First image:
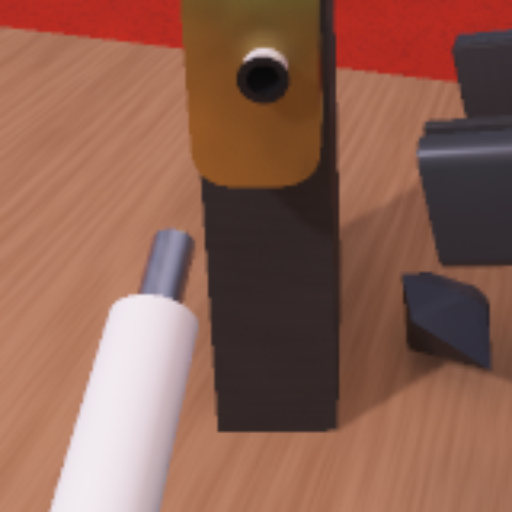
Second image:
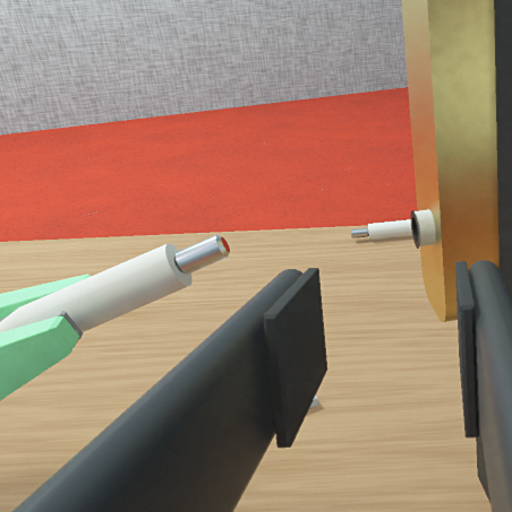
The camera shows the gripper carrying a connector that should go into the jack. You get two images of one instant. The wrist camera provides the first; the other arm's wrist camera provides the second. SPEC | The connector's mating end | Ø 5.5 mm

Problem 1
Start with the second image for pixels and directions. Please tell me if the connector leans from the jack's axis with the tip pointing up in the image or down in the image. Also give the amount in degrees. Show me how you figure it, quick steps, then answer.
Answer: Tip at (225,244)
30 mm back along its center line: (97,300)
If it were straight, that would be at (74,266)
The difference has a component of 37.6 px down in the image
At about 4.65 px/mm, that's 37.6 / 4.65 = 8.1 mm
Its back end leans asin(8.1 / 30) = 16° that way, so its tip points up in the image
Answer: 16° up

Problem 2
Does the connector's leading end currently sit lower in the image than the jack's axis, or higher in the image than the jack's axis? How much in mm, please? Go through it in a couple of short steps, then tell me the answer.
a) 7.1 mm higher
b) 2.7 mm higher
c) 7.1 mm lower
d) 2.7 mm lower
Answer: Tip at (225,244), jack at (415,229)
Gap along the axis ≈ 41.7 mm
Pushed straight in, it lands at (408,218)
Its miss has a component of 11.6 px up in the image
Scale that way ≈ 4.25 px/mm
Offset = 11.6 / 4.25 = 2.7 mm
Answer: b

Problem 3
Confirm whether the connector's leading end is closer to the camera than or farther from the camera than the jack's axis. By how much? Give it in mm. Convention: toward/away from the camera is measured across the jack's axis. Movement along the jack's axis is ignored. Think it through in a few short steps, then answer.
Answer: The second image: tip at (225,244), jack at (415,229)
The first image: tip at (175,236), jack at (263,80)
Let g be the gap along the axis, d the offset away from the second image's camera, and s the offset downward in the second image
s ≈ -2.7 mm
In the second image it looks 42.1 mm out along the axis: 0.98 g + 0.19 d = 42.1
In the first image it looks -6.9 mm across the axis (right is positive): -0.83 d + 0.55 s = -6.9
Solving: g = 41.7 mm, d = 6.5 mm
Answer: 6.5 mm farther

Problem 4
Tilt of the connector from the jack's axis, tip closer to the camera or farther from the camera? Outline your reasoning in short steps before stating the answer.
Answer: If it were straight, the connector would be seen about 96° from end-on
It's seen about 105° from end-on
Its back end leans 105 - 96 = 9° farther from the camera, so its tip points closer to the camera
Answer: Closer

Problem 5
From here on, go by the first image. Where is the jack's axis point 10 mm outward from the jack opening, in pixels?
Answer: (256,109)

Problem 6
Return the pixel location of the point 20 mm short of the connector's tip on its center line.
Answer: (133,400)

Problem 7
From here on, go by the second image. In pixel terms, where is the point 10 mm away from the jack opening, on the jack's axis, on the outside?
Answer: (372,235)

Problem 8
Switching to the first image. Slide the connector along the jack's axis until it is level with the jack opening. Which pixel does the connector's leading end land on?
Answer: (222,79)
